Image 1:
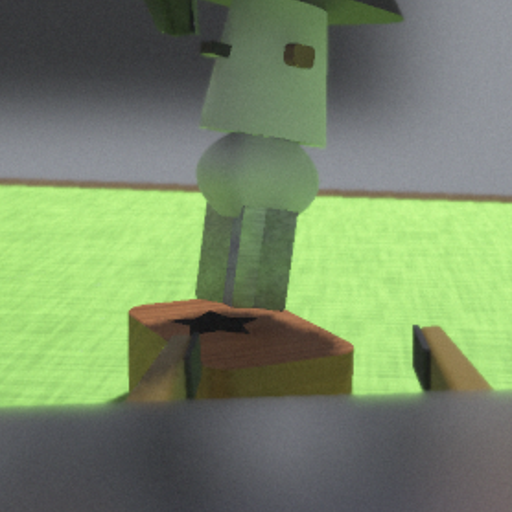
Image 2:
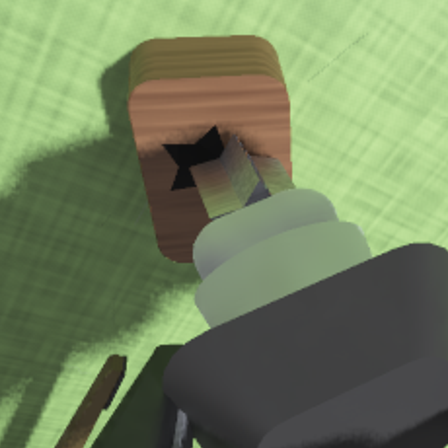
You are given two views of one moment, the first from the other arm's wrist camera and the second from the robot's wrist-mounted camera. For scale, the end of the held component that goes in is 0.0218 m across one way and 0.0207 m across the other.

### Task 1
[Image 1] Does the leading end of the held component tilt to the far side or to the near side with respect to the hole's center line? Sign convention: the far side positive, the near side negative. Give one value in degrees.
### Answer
-9

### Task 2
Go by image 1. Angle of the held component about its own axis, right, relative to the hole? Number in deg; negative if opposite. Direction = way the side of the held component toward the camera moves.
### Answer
14

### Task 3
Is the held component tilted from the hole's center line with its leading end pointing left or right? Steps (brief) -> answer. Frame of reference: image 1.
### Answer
Leading end at (242, 304)
50 mm back along its center line: (270, 92)
If it were straight, that would be at (246, 90)
The difference has a component of 25.1 px right
At about 4.38 px/mm, that's 25.1 / 4.38 = 5.7 mm
Its back end leans asin(5.7 / 50) = 7° that way, so its leading end points left
Answer: Left

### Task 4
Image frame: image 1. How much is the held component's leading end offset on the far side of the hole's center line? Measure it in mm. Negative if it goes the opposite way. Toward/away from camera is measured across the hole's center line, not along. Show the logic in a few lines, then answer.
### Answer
Image 1: leading end at (242, 304), hole at (215, 323)
Image 2: leading end at (234, 174), hole at (205, 165)
Let g be the gap along the axis, d the offset away from image 1's camera, and s the offset to the right in image 1
s ≈ 6.3 mm
In image 1 it looks 4.6 mm out along the axis: 0.96 g + 0.28 d = 4.6
In image 2 it looks 2.6 mm out along the axis: 0.56 g - 0.76 d + 0.33 s = 2.6
Solving: g = 4.1 mm, d = 2.3 mm
Answer: 2.3
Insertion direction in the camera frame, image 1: [-0.02, 0.97, 0.25]
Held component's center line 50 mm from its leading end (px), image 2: (296, 299)
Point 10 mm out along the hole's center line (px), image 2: (207, 188)
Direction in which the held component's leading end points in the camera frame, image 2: [-0.39, -0.61, 0.69]
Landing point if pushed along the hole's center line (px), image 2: (233, 165)
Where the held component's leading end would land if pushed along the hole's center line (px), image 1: (242, 320)
